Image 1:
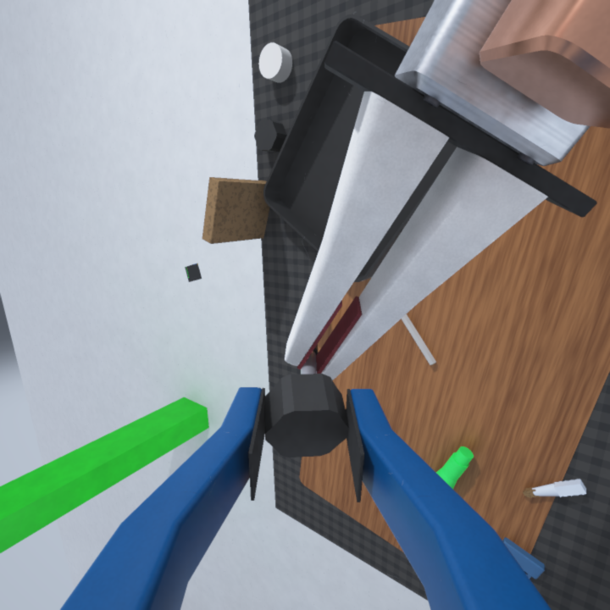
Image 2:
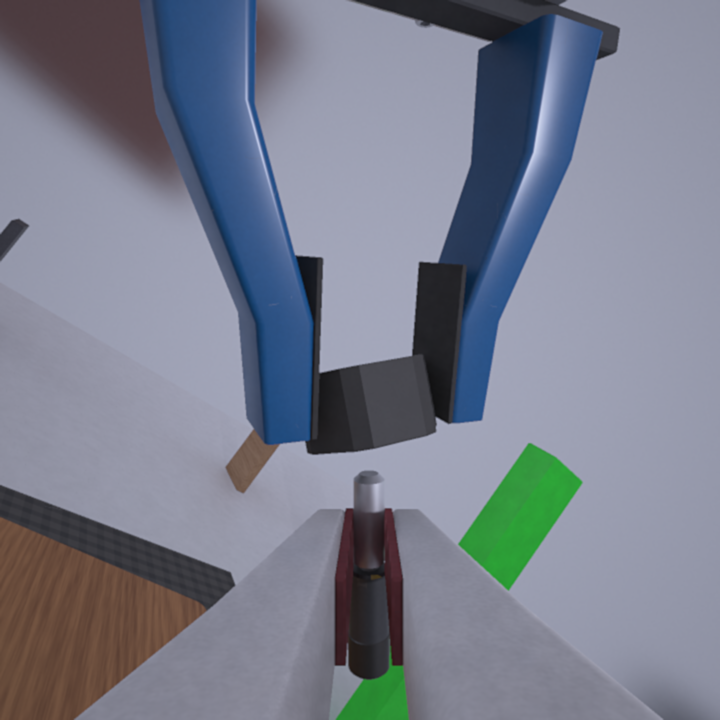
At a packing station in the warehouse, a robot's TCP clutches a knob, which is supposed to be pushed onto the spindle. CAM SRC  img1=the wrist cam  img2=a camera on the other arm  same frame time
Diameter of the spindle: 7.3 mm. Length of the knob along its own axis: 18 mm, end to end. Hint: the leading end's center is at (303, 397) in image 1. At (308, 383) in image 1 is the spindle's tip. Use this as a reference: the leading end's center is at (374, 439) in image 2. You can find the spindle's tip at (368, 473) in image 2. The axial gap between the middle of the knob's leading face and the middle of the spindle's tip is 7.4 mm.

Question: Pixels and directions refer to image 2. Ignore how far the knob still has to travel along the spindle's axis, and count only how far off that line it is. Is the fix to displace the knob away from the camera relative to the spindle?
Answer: No
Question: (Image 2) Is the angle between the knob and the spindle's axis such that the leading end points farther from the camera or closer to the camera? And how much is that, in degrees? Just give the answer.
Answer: closer, 7°
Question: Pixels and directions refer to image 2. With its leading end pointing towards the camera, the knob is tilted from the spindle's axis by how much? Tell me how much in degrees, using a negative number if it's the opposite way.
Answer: 7
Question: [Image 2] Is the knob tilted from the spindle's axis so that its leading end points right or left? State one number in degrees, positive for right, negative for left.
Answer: 11
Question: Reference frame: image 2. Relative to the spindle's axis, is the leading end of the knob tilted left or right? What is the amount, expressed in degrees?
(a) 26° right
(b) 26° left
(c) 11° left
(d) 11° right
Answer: d
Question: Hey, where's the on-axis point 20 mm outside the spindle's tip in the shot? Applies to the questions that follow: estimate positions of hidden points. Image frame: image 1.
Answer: (309, 416)
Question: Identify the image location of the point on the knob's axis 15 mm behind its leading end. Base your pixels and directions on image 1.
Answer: (307, 429)
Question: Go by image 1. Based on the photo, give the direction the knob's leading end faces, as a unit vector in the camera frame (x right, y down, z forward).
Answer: [-0.10, -0.60, 0.79]
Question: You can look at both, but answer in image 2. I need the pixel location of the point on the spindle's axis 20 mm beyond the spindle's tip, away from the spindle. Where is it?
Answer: (368, 388)
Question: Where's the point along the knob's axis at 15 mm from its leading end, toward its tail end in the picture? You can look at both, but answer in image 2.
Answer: (362, 377)
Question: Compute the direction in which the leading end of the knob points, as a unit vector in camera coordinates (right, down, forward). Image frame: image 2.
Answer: [0.18, 0.98, -0.03]
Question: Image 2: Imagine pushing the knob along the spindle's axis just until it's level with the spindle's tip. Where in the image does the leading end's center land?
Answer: (374, 469)
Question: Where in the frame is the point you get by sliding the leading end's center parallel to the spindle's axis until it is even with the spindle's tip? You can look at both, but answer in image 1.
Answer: (303, 386)
